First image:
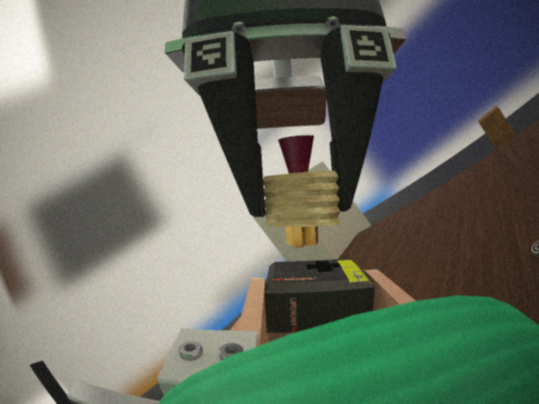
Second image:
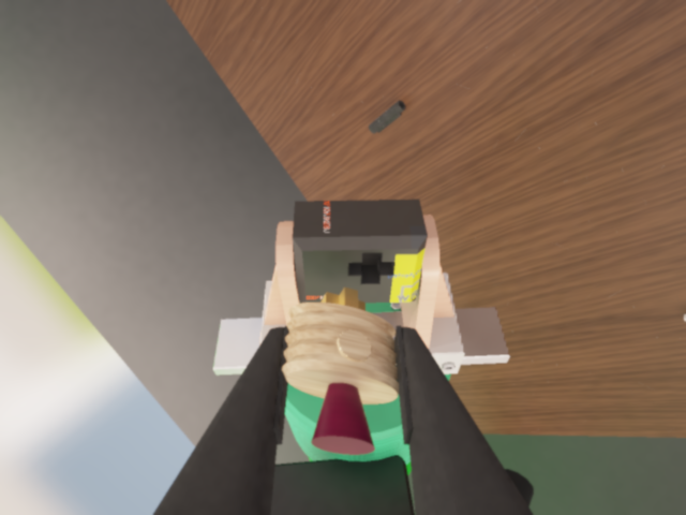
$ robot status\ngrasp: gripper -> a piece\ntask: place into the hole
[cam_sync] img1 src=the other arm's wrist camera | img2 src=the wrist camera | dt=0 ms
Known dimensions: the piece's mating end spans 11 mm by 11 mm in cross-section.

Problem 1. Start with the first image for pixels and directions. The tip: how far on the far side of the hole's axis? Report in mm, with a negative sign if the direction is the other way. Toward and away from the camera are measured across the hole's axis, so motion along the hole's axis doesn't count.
-2.6

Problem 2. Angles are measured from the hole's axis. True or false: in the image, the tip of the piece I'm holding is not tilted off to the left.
True

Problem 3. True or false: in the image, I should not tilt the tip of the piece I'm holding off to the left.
False

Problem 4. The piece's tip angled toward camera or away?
toward

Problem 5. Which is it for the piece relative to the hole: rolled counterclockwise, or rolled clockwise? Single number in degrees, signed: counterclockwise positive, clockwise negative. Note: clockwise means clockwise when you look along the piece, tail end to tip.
-22.0

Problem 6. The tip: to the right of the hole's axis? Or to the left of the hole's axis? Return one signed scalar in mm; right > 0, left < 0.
-7.8

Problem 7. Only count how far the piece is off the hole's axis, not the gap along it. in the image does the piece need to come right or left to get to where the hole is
right

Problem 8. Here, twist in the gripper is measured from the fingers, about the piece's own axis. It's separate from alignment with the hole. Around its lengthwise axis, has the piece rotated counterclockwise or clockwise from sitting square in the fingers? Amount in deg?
clockwise, 22.0°

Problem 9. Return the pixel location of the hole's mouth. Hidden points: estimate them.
[323, 266]

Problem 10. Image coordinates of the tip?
[302, 244]

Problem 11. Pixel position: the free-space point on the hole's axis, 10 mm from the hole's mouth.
[323, 240]

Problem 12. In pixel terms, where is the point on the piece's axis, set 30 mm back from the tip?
[297, 160]

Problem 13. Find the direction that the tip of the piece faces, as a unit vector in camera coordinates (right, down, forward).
[0.07, 1.00, 0.05]

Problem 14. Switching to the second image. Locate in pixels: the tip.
[343, 300]

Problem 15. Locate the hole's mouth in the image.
[371, 269]

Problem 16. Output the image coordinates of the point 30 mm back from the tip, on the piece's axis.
[343, 408]

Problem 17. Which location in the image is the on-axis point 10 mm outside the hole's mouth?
[374, 297]

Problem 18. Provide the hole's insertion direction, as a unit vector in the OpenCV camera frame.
[-0.03, -0.72, 0.69]

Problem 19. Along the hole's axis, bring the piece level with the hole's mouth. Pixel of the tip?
[342, 274]

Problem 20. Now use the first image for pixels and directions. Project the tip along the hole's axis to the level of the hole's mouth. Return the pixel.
[302, 268]
